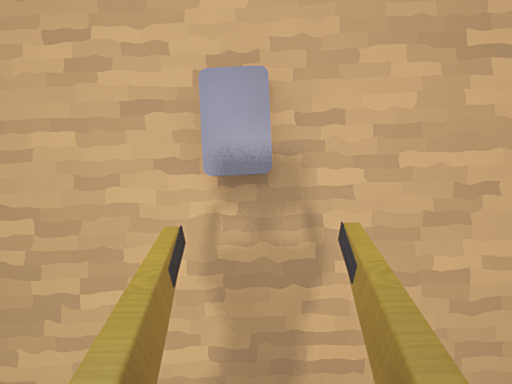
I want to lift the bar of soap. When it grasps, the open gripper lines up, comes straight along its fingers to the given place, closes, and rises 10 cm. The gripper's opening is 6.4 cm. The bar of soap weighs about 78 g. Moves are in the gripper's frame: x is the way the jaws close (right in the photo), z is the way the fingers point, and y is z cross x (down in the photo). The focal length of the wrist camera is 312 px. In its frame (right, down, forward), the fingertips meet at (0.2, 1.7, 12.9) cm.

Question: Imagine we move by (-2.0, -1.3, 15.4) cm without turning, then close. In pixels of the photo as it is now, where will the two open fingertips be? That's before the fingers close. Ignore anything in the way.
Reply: (191, 85) and (273, 83)

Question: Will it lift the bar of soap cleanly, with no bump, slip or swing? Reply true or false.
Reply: true

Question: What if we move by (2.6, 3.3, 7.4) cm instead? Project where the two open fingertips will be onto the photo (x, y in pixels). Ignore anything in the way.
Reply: (251, 191) and (347, 189)

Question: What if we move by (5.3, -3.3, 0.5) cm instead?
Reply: (318, 155) and (497, 150)

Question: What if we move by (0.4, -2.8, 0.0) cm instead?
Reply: (182, 177) and (360, 173)

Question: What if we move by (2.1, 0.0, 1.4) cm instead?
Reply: (235, 210) and (378, 207)

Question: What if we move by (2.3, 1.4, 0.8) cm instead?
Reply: (241, 242) and (381, 239)
